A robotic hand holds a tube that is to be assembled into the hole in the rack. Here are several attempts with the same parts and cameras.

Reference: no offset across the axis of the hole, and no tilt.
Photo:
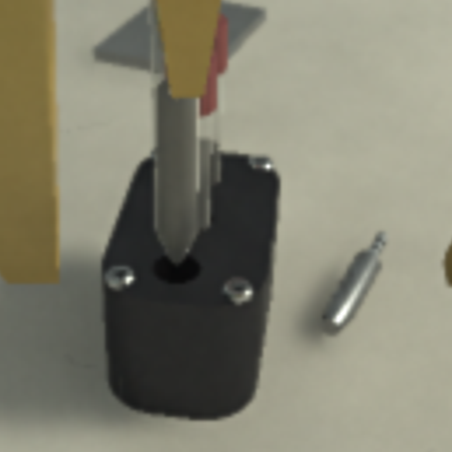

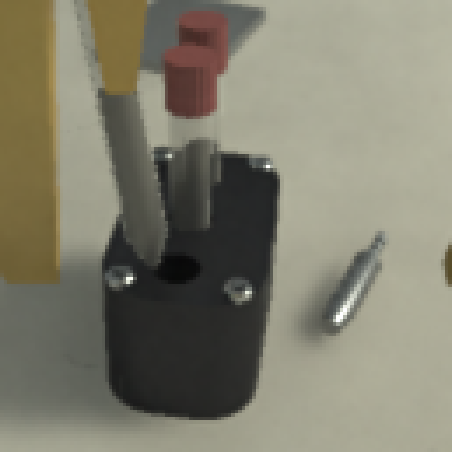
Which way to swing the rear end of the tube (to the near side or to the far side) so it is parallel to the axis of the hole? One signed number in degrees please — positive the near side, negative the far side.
5.0
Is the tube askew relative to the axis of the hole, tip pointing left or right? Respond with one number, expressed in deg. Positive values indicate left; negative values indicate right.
-8.5
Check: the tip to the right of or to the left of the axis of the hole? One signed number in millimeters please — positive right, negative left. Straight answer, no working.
-5.2
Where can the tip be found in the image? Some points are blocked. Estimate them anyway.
x=152, y=265
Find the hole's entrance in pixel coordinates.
x=176, y=268
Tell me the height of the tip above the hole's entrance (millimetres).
1.1

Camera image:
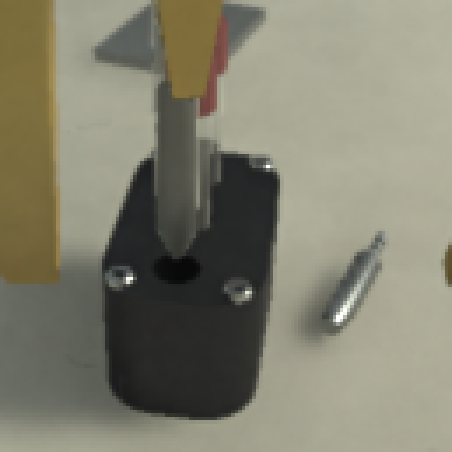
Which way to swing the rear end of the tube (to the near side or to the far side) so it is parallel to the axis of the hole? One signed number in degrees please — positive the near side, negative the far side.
-1.3
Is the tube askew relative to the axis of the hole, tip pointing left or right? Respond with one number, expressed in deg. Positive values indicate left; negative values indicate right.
0.1
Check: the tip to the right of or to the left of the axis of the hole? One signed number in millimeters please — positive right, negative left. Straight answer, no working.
0.1
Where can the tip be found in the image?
x=176, y=256
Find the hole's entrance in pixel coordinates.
x=176, y=268
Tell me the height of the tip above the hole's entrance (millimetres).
1.9

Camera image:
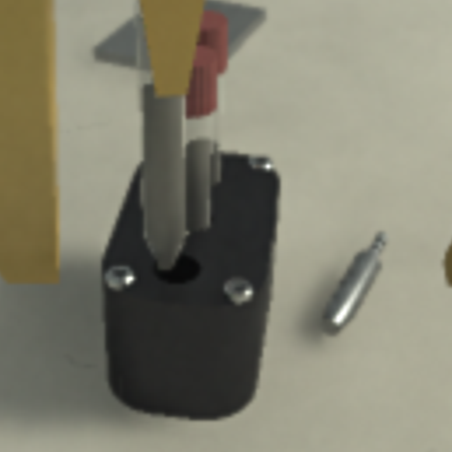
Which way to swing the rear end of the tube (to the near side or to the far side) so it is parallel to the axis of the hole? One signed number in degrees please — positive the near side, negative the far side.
5.5
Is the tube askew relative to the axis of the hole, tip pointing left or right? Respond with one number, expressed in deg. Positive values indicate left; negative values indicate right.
-0.4
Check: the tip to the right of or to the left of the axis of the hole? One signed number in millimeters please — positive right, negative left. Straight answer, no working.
-2.4
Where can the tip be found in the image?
x=165, y=267
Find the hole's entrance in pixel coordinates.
x=176, y=268
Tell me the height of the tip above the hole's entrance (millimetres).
0.5

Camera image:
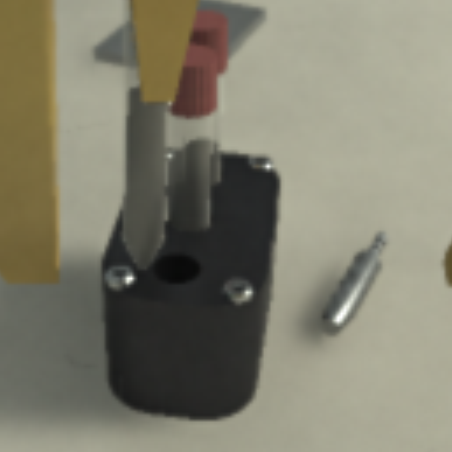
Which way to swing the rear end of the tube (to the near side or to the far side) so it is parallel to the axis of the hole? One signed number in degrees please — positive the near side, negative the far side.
1.4
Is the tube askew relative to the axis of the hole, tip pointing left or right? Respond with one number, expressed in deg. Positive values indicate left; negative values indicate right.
2.8
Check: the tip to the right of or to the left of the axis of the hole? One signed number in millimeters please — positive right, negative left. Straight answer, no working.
-7.4
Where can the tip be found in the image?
x=142, y=267
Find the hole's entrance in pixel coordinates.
x=176, y=268
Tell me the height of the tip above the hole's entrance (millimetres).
0.8
